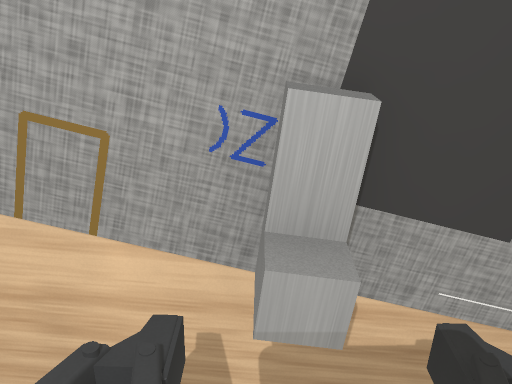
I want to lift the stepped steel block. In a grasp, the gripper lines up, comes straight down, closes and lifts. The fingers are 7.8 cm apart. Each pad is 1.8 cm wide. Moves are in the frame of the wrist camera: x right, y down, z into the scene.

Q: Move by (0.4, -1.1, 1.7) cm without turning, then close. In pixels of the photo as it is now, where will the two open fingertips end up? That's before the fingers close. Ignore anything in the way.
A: (203, 289) and (422, 296)

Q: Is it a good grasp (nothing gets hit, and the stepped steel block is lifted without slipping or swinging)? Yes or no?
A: Yes

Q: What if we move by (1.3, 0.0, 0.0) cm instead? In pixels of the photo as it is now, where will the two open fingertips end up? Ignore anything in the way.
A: (225, 338) and (471, 345)

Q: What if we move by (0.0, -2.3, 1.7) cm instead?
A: (192, 257) and (411, 263)
